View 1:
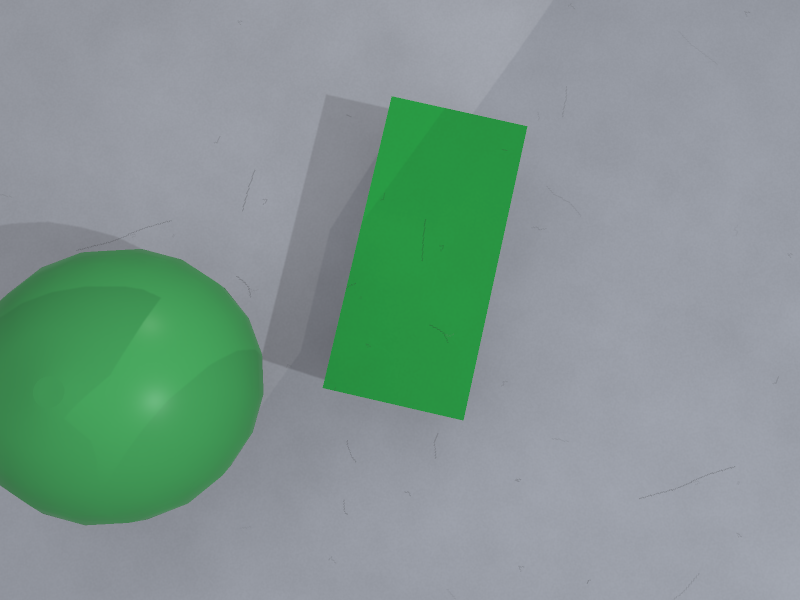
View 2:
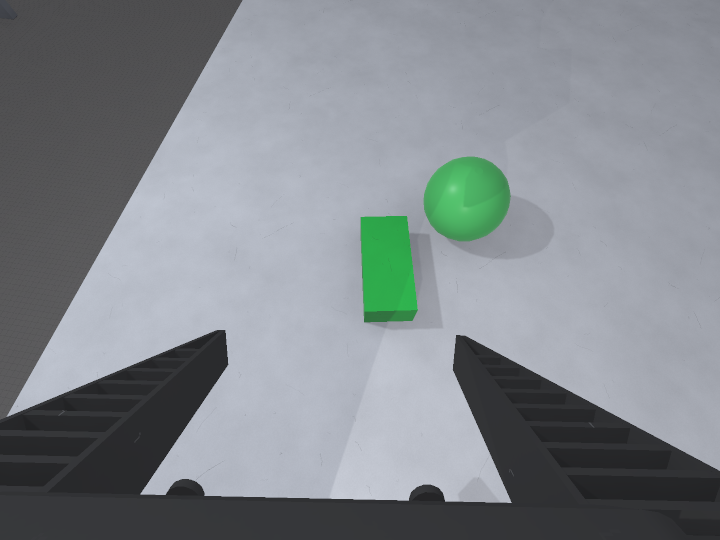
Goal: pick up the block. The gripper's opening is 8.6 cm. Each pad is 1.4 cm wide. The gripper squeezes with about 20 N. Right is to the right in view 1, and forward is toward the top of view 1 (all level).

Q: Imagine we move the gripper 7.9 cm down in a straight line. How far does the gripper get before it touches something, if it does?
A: All the way
